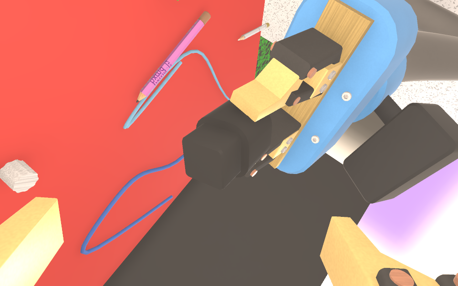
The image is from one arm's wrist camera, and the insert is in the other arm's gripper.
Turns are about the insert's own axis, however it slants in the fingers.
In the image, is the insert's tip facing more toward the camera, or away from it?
toward
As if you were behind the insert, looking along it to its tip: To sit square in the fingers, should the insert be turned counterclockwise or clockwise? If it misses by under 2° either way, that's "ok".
counterclockwise
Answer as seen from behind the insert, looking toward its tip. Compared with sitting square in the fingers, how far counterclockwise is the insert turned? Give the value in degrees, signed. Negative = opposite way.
-22
